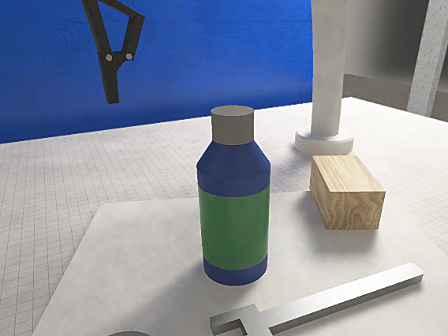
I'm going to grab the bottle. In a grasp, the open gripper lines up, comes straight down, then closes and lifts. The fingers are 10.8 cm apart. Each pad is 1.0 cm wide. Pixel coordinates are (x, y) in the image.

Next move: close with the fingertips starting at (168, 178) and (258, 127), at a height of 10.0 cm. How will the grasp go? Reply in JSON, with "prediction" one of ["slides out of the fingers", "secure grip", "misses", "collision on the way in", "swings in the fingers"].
{"prediction": "secure grip"}
